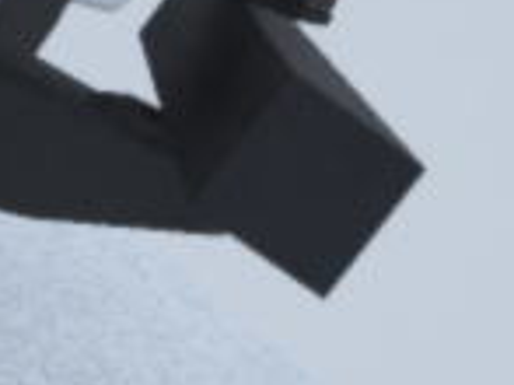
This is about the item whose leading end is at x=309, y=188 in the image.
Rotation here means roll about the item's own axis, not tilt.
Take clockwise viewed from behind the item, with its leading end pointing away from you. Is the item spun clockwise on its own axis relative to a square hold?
No

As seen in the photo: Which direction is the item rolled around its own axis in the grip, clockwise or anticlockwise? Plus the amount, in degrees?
Clockwise, 16°

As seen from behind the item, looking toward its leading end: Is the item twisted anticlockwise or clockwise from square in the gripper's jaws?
Anticlockwise

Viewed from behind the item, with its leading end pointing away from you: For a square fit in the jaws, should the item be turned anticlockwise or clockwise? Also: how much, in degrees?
Clockwise, 16°
